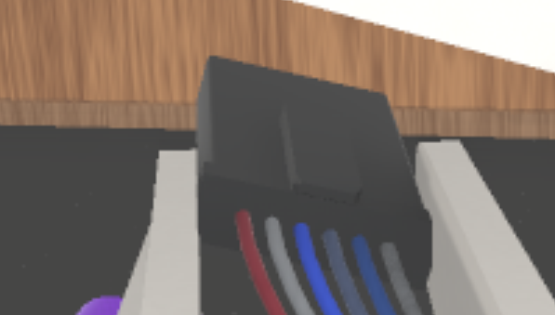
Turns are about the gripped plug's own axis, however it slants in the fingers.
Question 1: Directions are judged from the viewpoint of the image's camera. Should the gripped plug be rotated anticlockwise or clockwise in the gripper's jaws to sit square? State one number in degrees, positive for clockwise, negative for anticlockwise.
-15

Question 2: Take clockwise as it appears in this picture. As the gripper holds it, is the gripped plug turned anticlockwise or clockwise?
clockwise

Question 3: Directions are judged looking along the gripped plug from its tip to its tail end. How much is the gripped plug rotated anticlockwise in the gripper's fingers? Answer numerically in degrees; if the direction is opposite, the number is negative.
15

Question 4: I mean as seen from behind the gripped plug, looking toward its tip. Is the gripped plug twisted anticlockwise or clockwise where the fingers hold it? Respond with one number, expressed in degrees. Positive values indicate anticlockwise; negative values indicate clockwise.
-15

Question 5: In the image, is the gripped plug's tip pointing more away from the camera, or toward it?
away
